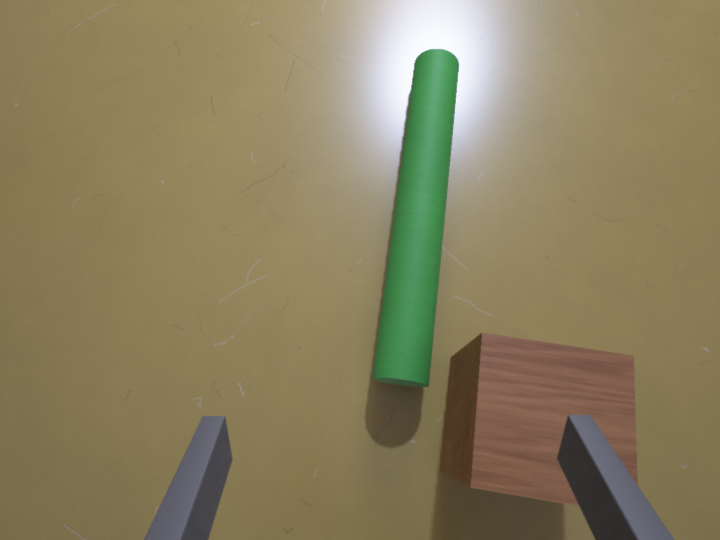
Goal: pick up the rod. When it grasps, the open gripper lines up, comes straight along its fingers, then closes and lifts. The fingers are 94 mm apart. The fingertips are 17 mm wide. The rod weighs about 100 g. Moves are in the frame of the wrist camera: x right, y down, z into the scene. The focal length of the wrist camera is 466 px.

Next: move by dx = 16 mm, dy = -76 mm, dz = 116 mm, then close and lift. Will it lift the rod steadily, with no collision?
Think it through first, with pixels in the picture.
Open fingertips: [321, 217] and [498, 216]
Their height above the table: 19 mm
Way in: clear.
The fingers overlap it by 20 mm from their tips.
Width at the pads: 28 mm
Once gripped, the pads press on it about 15° from head-on.
Weight: about 100 g
Center of mass: [420, 205]
The pads can hold that.
Answer: Yes.
